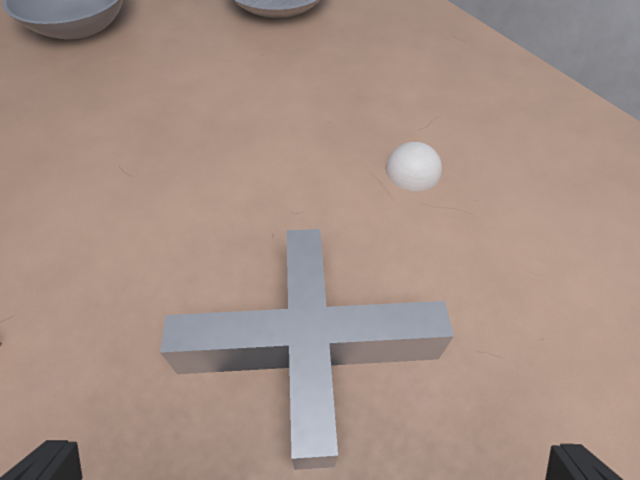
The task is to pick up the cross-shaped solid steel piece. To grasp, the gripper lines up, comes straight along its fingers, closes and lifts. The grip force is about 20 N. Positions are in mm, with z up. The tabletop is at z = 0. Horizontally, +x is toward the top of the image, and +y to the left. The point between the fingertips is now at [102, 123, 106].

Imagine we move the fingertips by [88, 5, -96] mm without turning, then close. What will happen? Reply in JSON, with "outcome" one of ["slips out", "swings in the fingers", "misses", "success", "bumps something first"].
{"outcome": "bumps something first"}

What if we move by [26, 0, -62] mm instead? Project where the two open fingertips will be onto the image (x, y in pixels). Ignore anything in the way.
[184, 403] and [444, 406]

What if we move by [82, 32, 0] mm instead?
[58, 151] and [356, 154]

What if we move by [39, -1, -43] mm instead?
[180, 345] and [455, 347]
